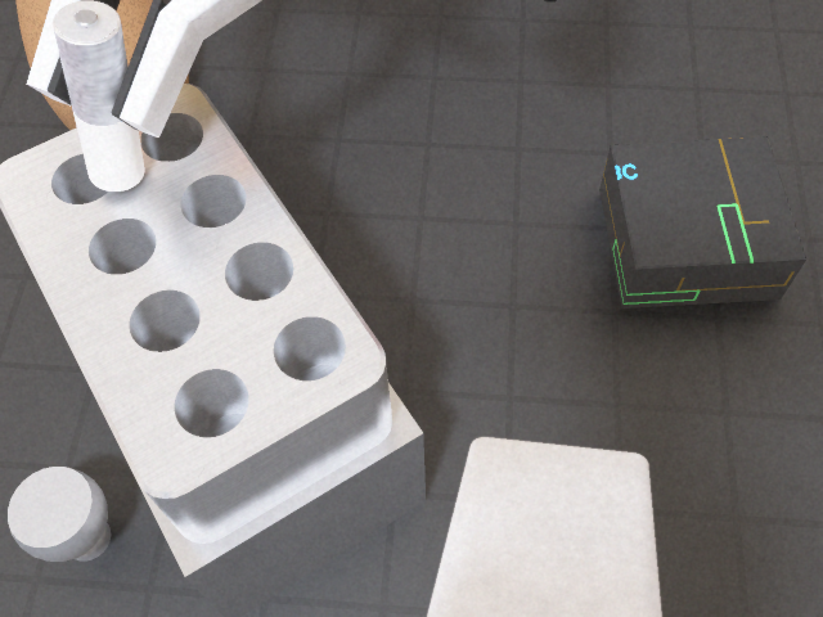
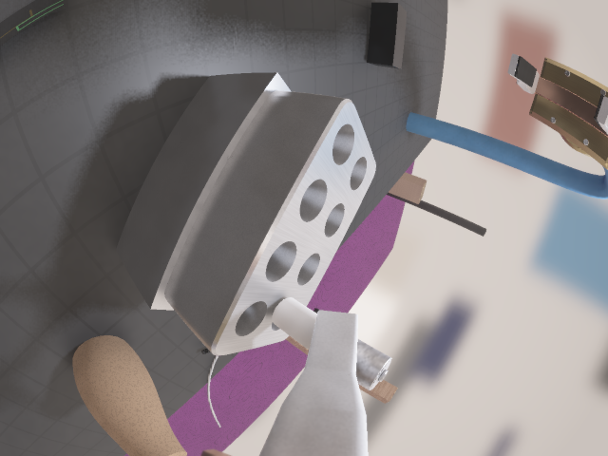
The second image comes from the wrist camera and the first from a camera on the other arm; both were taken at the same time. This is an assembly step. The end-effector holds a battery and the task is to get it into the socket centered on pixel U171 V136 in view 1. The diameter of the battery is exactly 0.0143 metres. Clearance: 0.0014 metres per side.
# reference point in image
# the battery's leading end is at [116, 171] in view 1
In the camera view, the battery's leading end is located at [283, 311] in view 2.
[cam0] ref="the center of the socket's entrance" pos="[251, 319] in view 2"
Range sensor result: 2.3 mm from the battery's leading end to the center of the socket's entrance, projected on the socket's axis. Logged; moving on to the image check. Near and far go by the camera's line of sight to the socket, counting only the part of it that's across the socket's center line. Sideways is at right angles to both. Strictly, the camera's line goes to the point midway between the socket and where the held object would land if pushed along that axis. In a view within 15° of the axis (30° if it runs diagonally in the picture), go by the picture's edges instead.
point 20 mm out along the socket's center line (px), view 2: [291, 349]
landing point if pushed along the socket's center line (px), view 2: [279, 308]
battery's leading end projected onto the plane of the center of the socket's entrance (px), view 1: [119, 177]
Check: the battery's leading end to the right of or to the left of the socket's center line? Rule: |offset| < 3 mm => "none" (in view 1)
left
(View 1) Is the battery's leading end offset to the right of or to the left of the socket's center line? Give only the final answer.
left
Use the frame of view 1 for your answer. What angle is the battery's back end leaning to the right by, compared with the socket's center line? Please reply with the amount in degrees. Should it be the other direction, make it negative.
10
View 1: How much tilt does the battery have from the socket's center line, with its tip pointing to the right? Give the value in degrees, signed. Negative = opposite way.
-10
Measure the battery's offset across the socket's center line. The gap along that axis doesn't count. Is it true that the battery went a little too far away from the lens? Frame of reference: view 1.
No
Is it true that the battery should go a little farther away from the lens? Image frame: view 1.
Yes
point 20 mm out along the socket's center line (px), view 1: [152, 85]
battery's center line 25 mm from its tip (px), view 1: [103, 103]
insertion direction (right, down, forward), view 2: [-0.78, -0.39, 0.48]
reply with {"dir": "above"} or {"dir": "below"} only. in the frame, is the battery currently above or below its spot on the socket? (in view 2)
{"dir": "above"}
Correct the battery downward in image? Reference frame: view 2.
Yes
